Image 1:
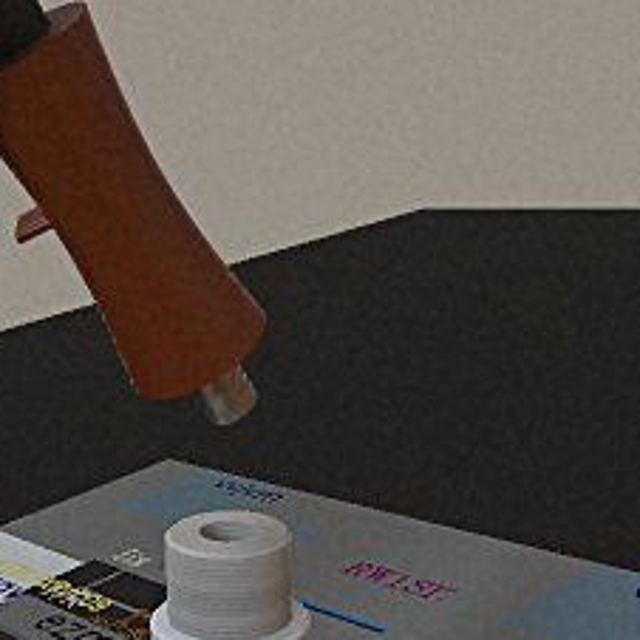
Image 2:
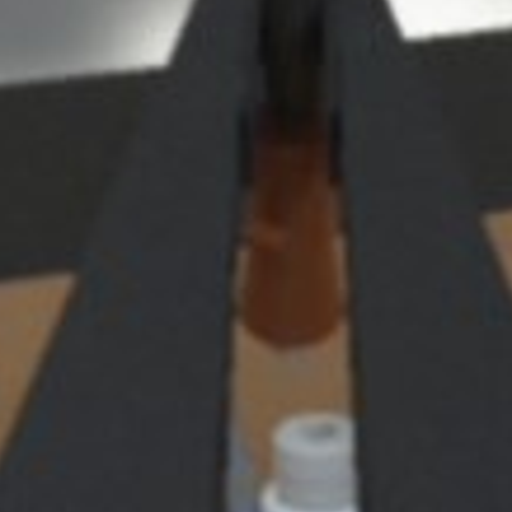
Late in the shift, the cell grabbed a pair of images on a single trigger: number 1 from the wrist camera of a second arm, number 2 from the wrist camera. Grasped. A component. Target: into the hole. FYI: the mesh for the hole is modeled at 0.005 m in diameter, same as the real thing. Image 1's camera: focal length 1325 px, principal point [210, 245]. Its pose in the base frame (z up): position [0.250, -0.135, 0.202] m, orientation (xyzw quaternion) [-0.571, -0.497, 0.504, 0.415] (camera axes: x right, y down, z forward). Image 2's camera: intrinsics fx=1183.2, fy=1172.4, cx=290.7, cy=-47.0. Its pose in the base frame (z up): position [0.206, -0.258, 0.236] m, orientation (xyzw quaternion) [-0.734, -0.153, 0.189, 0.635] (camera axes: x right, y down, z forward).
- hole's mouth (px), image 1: [228, 530]
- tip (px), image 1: [234, 407]
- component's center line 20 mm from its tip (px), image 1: [121, 223]
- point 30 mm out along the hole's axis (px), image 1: [218, 181]
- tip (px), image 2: [291, 344]
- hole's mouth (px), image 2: [318, 430]
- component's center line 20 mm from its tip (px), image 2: [291, 224]
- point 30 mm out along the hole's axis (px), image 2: [312, 184]
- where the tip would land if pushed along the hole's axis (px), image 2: [293, 422]
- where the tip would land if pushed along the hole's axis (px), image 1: [236, 514]
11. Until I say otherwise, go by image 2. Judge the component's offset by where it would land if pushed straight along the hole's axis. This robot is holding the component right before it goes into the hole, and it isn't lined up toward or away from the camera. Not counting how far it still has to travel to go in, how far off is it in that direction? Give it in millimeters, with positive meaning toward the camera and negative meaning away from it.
-2.6 mm
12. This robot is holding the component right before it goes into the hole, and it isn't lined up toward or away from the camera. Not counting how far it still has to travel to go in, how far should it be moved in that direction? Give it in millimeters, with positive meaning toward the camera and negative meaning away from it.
+2.6 mm
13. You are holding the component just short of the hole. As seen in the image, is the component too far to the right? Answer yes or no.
No
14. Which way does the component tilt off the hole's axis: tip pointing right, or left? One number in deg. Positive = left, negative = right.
1
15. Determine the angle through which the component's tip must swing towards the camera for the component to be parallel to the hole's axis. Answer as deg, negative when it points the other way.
31
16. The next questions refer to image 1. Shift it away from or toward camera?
Toward
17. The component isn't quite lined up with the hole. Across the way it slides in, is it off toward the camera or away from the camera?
away
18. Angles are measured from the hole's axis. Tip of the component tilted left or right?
Right
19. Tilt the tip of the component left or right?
Left
